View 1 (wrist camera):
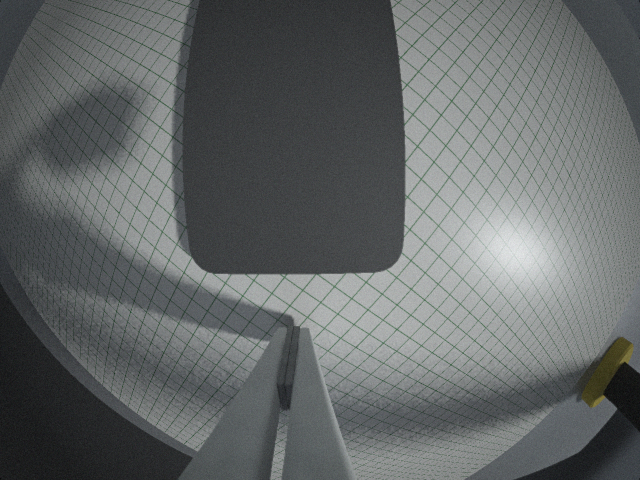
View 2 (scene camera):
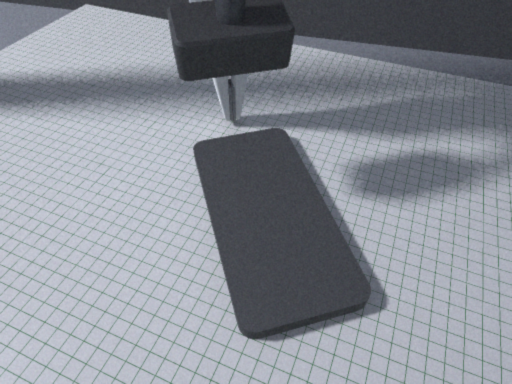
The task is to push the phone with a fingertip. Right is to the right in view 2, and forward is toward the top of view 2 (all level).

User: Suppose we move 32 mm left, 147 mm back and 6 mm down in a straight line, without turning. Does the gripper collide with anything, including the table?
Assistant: Yes.
